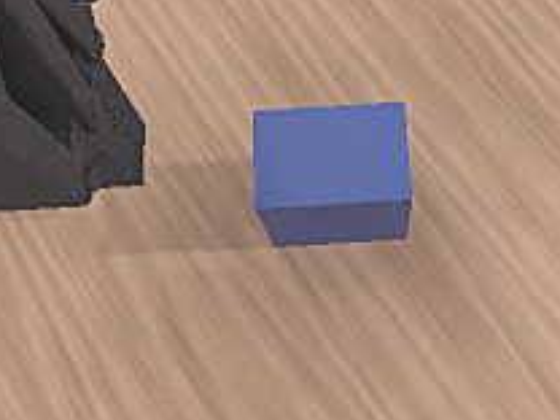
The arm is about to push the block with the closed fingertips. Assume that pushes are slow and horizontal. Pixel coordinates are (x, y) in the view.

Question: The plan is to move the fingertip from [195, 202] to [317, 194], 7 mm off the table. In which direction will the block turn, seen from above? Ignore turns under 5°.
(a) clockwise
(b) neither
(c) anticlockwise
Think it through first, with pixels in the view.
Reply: In the view, it goes mostly right.
The center of mass is at [335, 179]. Projected to the push's height, it's at [337, 192].
The push's line passes through the center of mass.
Pushing right, through the center of mass, slides it with almost no turn.
Answer: b
